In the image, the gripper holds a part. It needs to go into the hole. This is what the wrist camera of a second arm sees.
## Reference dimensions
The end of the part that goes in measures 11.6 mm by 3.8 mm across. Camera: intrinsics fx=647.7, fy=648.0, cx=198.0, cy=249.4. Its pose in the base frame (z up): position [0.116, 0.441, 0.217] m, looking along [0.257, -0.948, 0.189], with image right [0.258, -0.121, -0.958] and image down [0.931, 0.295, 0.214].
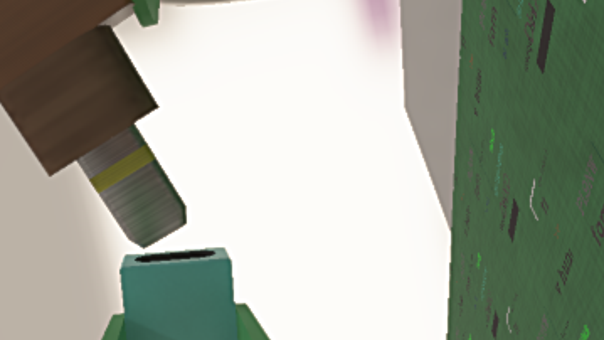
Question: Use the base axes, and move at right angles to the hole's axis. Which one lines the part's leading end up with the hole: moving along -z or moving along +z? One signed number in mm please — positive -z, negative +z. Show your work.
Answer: Move right ≈ 1.4 mm, along [0.19, -0.19, -0.96]
Move to the far side ≈ 2.9 mm, along [0.05, -0.98, 0.20]
z: 1.4 × -0.96 + 2.9 × 0.2 = -0.8 mm
Answer: 0.8
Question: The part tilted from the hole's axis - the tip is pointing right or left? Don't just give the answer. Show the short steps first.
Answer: Tip at (165, 235)
30 mm back along its center line: (65, 79)
If it were straight, that would be at (149, 51)
The difference has a component of 86.0 px left
At about 6.28 px/mm, that's 86.0 / 6.28 = 13.7 mm
Its rear end leans asin(13.7 / 30) = 27° that way, so its tip points right
Answer: Right
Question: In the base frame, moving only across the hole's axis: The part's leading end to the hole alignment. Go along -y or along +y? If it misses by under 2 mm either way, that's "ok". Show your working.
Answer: Move right ≈ 1.4 mm, along [0.19, -0.19, -0.96]
Move to the far side ≈ 2.9 mm, along [0.05, -0.98, 0.20]
y: 1.4 × -0.19 + 2.9 × -0.98 = -3.1 mm
Answer: -y
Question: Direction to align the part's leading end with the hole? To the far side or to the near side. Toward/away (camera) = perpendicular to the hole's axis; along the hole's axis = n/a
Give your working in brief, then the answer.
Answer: Tip at (165, 235), hole at (175, 256)
Gap along the axis ≈ 4.3 mm
Pushed straight in, it lands at (167, 260)
Its miss has a component of 3.6 px to the near side
Scale that way ≈ 1.21 px/mm
Offset = 3.6 / 1.21 = 3.0 mm
Answer: Far side
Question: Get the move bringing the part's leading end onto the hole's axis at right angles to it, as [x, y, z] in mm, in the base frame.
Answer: [0.4, -3.1, -0.7]
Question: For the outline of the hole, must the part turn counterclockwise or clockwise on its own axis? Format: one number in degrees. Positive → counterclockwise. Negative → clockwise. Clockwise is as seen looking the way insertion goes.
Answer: 8
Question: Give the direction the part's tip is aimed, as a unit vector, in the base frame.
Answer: [0.96, -0.02, -0.28]
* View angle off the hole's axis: 78°
